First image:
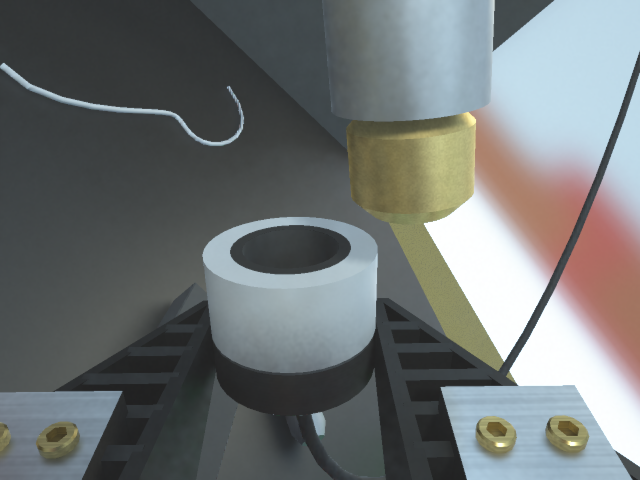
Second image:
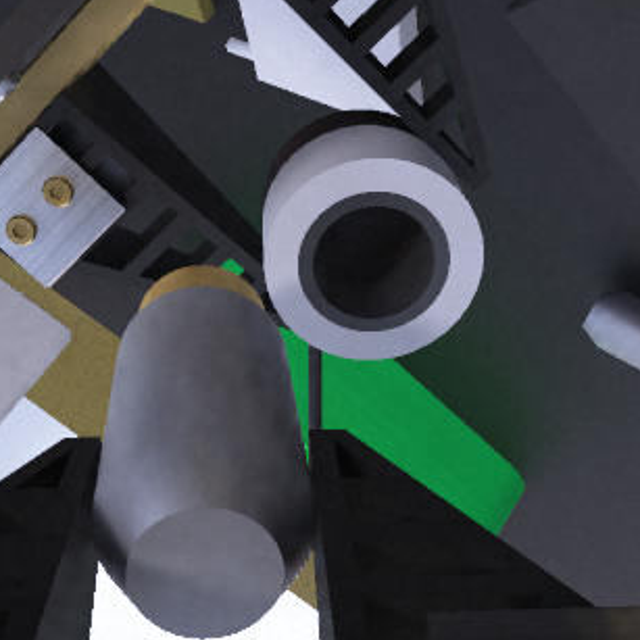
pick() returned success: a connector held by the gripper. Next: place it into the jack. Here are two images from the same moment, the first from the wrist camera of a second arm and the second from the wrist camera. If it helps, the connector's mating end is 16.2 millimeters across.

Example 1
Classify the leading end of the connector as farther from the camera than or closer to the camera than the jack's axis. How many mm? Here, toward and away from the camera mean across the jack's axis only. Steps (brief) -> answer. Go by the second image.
The second image: tip at (202,319), jack at (373,263)
The first image: tip at (411,208), jack at (290,247)
Let g be the gap along the axis, d the offset away from the second image's camera, and s the offset to the right in the second image
s ≈ -23.0 mm
In the second image it looks 1.1 mm out along the axis: 0.41 g + 0.89 d + 0.17 s = 1.1
In the first image it looks 4.6 mm out along the axis: 0.91 g + 0.29 d + 0.28 s = 4.6
Solving: g = 12.1 mm, d = 0.0 mm
Final answer: 0.0 mm
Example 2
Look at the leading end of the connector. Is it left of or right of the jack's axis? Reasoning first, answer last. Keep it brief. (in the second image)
Tip at (202,319), jack at (373,263)
Gap along the axis ≈ 12.1 mm
Pushed straight in, it lands at (205,280)
Its miss has a component of 169.4 px left
Scale that way ≈ 7.35 px/mm
Offset = 169.4 / 7.35 = 23.0 mm
Final answer: left
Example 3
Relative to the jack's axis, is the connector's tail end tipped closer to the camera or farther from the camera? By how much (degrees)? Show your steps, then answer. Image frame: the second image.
Tip at (202,319)
50 mm back along its center line: (204,546)
If it were straight, that would be at (180,581)
The difference has a component of 31.9 px closer to the camera
At about 9.5 px/mm, that's 31.9 / 9.5 = 3.4 mm
Its tail end leans asin(3.4 / 50) = 4° that way, so its tip points farther from the camera
Final answer: 4 degrees closer
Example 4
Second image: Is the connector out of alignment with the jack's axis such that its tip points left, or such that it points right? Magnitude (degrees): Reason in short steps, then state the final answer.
Tip at (202,319)
50 mm back along its center line: (204,546)
If it were straight, that would be at (180,581)
The difference has a component of 28.9 px right
At about 11.86 px/mm, that's 28.9 / 11.86 = 2.4 mm
Its tail end leans asin(2.4 / 50) = 3° that way, so its tip points left
Final answer: 3 degrees left
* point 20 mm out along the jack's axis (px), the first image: (285,130)
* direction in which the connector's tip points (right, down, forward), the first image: [0.10, 0.91, 0.41]
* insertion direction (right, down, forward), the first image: [0.02, 0.92, 0.39]
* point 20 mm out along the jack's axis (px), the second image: (391,330)
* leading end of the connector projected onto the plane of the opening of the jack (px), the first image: (407,286)
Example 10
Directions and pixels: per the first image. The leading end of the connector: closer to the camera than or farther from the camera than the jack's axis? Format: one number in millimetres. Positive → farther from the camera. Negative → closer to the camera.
-13.9
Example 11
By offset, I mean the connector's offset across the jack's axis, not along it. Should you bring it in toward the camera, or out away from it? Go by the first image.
Out away from it
